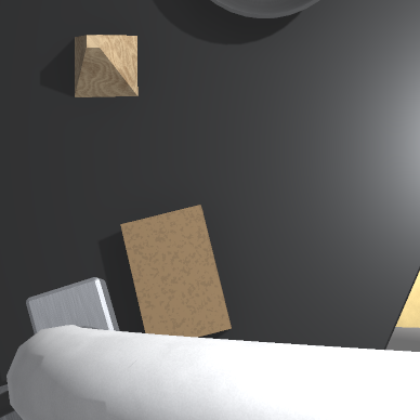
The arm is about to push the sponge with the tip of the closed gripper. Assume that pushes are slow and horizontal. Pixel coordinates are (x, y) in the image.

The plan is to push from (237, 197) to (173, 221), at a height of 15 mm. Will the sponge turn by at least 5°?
Yes.
